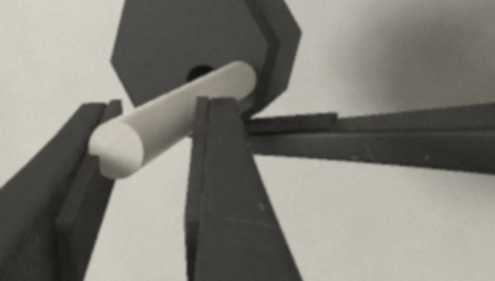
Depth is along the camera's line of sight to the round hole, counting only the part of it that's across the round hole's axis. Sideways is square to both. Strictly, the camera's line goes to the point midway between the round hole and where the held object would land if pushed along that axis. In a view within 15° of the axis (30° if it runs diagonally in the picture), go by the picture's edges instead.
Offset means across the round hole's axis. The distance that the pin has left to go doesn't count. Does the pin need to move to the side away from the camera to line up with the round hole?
Yes
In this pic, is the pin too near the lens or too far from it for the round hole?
Too near
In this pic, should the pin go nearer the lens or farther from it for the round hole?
Farther
